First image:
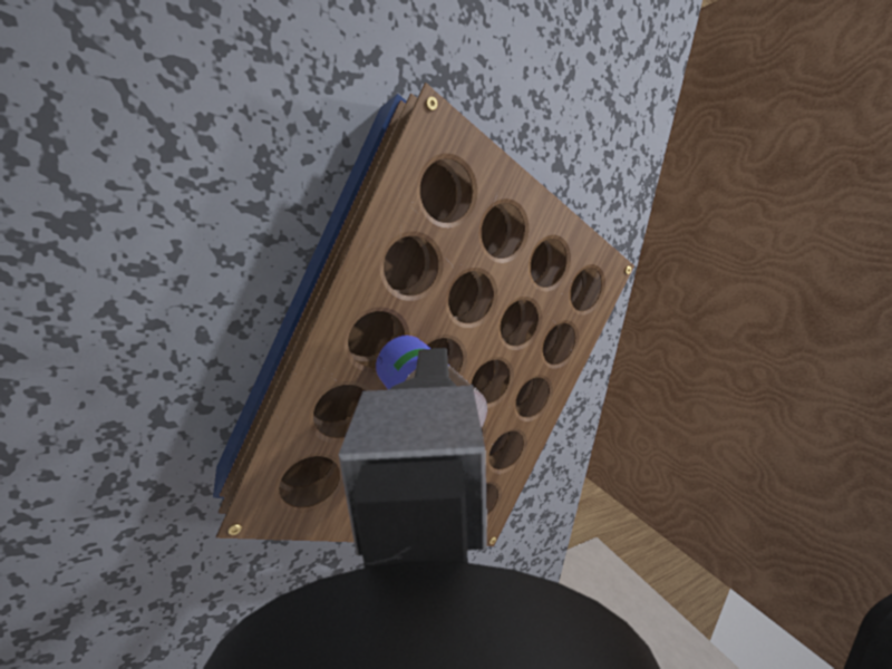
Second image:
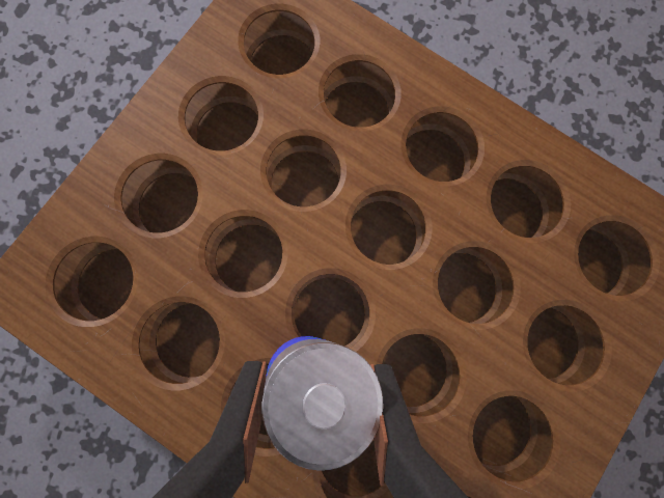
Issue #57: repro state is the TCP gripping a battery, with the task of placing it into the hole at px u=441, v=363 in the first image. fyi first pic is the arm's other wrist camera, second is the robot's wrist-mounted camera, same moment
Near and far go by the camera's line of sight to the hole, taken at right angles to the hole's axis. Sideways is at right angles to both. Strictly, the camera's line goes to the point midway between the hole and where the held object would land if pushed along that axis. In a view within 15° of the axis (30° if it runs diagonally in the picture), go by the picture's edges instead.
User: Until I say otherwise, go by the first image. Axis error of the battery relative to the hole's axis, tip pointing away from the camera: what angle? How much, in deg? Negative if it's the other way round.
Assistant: -6

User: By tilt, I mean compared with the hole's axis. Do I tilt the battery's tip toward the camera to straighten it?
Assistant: No.

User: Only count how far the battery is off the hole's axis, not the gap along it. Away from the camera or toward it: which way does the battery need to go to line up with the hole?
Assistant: away

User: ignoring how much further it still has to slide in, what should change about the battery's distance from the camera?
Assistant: make it farther

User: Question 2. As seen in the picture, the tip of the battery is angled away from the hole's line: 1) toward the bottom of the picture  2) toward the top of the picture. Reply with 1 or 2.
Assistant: 2

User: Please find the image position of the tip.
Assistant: (402, 361)

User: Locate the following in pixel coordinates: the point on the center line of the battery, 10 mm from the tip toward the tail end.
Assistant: (411, 370)

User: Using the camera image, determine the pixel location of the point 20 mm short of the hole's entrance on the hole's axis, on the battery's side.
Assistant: (461, 379)

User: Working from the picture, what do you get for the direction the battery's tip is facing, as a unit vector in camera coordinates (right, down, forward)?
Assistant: [-0.49, -0.36, 0.80]

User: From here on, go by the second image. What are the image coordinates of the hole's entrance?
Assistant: (330, 313)

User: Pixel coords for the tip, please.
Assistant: (306, 376)

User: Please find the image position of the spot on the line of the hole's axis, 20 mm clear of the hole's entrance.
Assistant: (332, 312)

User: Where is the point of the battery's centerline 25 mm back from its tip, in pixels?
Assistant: (313, 387)

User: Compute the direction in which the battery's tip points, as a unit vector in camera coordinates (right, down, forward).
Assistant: [-0.14, 0.18, 0.97]

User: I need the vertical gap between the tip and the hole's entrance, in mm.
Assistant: 1.4

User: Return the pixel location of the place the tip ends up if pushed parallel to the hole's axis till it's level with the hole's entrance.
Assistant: (306, 375)

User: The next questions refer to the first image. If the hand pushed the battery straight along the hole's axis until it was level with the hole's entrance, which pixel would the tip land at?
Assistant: (401, 360)

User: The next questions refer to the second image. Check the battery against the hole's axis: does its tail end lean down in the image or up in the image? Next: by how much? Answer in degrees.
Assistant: 1° up

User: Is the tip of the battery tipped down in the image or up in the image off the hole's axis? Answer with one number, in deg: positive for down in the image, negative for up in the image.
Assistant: 1
